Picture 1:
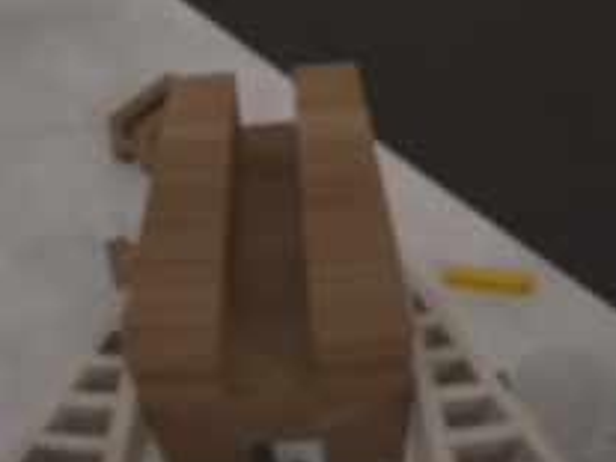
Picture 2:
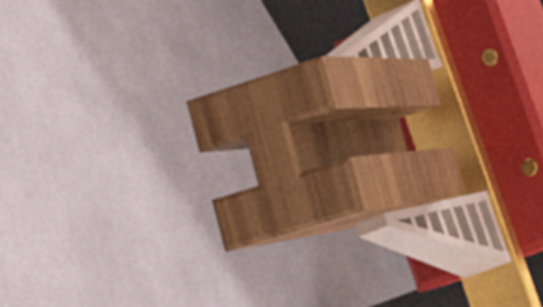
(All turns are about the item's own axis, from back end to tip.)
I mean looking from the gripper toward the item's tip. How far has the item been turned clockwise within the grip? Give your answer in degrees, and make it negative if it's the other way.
-4.0
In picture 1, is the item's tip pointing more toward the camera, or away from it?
away
